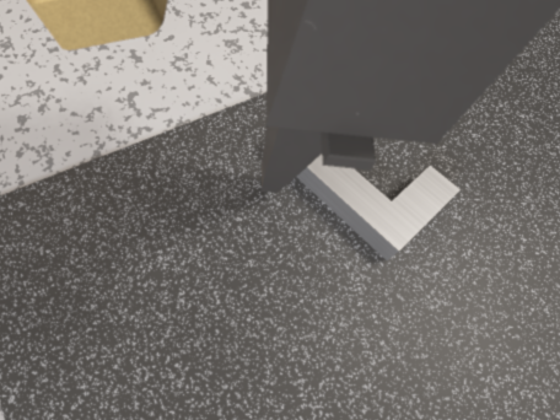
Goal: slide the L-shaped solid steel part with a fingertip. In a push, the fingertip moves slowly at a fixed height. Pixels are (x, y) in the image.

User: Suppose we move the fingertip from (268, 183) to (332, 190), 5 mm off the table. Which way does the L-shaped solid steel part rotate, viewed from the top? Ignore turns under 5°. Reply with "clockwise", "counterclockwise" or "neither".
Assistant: clockwise
